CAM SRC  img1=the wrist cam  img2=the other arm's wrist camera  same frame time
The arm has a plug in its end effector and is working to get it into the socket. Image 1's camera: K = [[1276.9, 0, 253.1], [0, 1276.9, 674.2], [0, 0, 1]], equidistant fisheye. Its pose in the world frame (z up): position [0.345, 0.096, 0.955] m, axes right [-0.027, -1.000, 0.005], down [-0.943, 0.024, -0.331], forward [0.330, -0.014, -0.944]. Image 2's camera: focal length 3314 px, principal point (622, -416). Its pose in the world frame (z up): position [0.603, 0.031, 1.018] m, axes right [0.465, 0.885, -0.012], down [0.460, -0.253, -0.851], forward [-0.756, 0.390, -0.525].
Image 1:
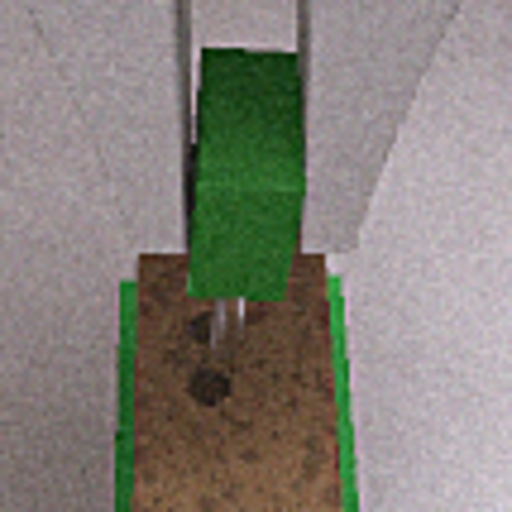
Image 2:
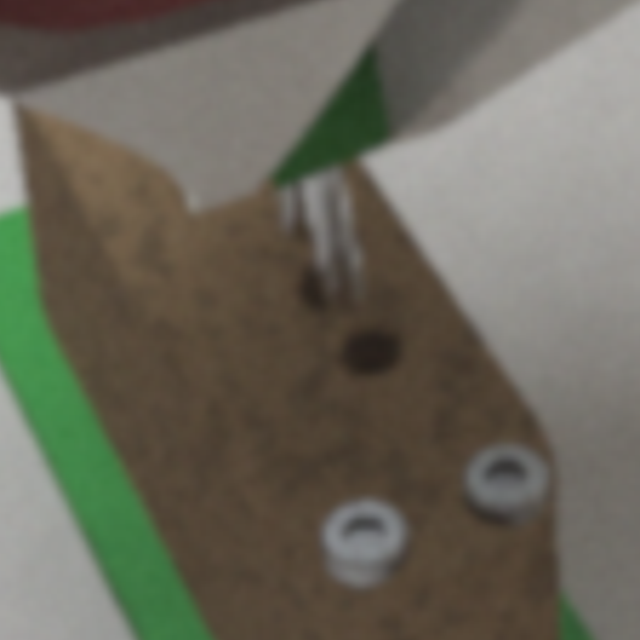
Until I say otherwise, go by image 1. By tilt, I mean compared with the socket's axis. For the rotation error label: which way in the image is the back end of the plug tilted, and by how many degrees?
Right, 5°
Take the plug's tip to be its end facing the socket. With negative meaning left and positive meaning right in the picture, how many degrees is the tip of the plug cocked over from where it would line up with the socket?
-5°
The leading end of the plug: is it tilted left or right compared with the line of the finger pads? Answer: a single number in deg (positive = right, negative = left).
-5
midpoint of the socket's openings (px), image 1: (209, 354)
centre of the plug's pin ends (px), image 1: (223, 320)
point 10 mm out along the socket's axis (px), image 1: (207, 302)
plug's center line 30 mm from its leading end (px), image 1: (248, 134)
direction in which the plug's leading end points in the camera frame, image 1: [-0.09, 0.31, 0.95]
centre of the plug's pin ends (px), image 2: (324, 260)
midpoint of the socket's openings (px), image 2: (348, 316)
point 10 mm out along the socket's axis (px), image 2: (341, 217)
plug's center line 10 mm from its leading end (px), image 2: (304, 162)
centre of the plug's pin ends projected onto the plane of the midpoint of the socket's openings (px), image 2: (329, 323)
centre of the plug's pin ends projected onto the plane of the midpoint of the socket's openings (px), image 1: (224, 353)
